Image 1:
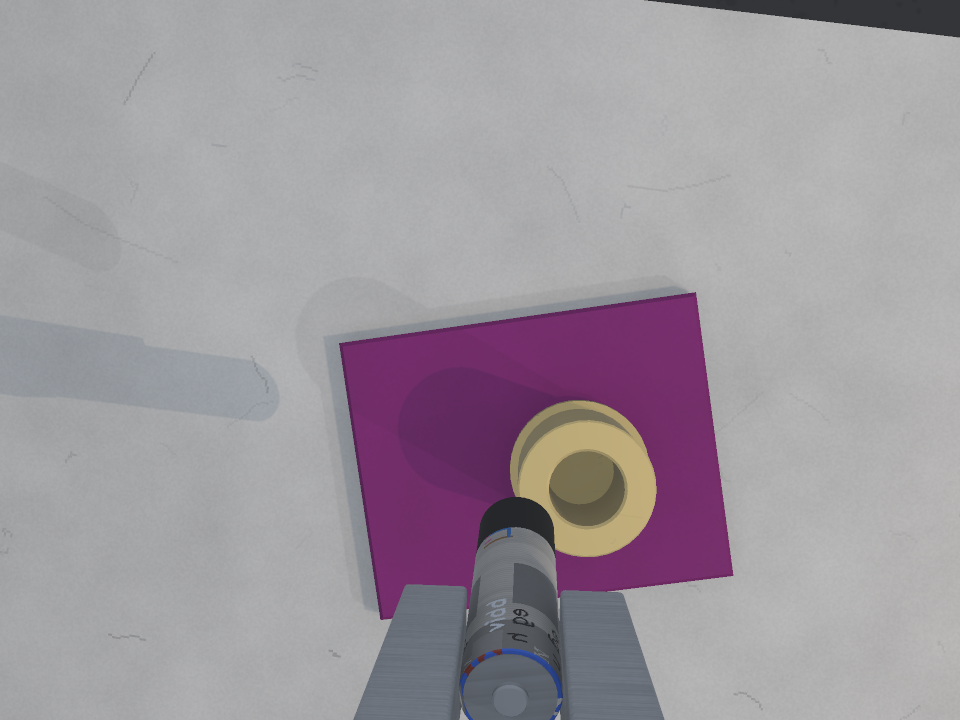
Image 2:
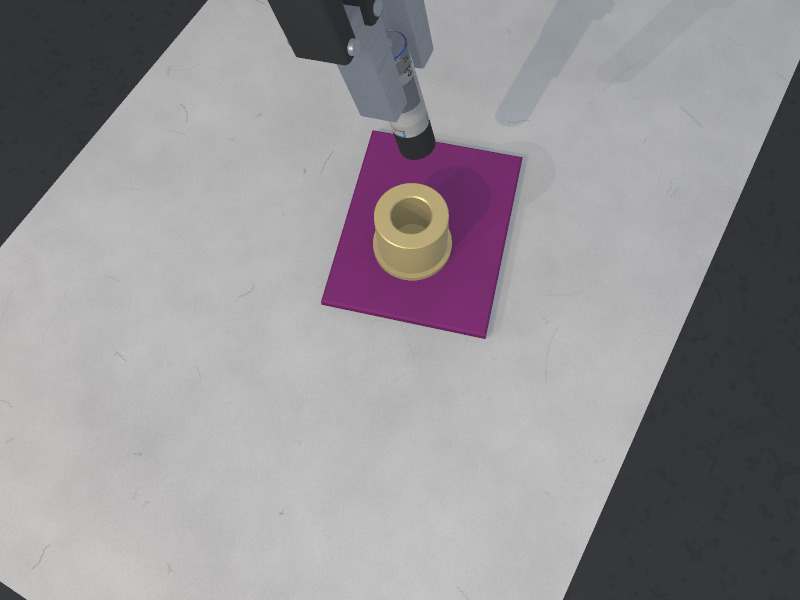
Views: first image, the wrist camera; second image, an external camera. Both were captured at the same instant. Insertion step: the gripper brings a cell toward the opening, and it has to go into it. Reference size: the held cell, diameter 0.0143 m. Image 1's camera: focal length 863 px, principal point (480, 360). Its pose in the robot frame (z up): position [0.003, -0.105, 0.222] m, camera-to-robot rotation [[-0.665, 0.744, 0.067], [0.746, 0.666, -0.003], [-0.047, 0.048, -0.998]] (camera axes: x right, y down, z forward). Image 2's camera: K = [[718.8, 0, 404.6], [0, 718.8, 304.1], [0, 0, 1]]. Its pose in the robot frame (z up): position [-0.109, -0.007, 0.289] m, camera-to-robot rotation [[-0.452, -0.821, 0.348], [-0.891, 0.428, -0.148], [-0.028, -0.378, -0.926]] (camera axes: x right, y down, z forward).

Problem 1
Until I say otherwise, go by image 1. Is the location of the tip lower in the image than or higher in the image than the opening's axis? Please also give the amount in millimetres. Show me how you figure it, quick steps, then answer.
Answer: Tip at (516, 530), opening at (586, 489)
Gap along the axis ≈ 26.2 mm
Pushed straight in, it lands at (517, 501)
Its miss has a component of 12.8 px down in the image
Scale that way ≈ 4.47 px/mm
Offset = 12.8 / 4.47 = 2.9 mm
Answer: lower, 2.9 mm
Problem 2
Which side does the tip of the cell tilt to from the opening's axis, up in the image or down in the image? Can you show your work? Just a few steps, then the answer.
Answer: Tip at (516, 530)
50 mm back along its center line: (510, 696)
If it were straight, that would be at (515, 621)
The difference has a component of 77.8 px down in the image
At about 7.27 px/mm, that's 77.8 / 7.27 = 10.7 mm
Its tail end leans asin(10.7 / 50) = 12° that way, so its tip points up in the image
Answer: up
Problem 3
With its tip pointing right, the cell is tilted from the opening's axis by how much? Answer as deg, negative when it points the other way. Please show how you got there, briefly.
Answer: Tip at (516, 530)
50 mm back along its center line: (510, 696)
If it were straight, that would be at (515, 621)
The difference has a component of 4.6 px left
At about 7.41 px/mm, that's 4.6 / 7.41 = 0.6 mm
Its tail end leans asin(0.6 / 50) = 1° that way, so its tip points right
Answer: 1
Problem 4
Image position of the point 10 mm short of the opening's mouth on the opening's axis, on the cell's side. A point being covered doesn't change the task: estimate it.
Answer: (590, 498)
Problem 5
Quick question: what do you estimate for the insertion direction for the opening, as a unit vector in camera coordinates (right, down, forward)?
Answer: [0.05, -0.05, 1.00]
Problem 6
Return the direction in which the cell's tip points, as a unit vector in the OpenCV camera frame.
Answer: [0.06, -0.26, 0.96]
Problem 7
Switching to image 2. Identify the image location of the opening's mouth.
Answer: (411, 214)
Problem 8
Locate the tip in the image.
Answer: (417, 145)
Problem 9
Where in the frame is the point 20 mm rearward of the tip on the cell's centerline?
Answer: (405, 109)
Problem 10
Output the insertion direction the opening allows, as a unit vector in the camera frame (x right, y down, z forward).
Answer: [0.03, 0.38, 0.93]
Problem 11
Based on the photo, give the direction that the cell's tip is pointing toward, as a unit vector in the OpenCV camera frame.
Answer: [0.22, 0.45, 0.87]
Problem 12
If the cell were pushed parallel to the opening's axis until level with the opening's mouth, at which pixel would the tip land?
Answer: (418, 182)
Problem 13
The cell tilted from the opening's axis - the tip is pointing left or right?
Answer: right
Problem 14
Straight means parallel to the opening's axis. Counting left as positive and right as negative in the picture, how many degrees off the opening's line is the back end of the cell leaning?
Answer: 11°
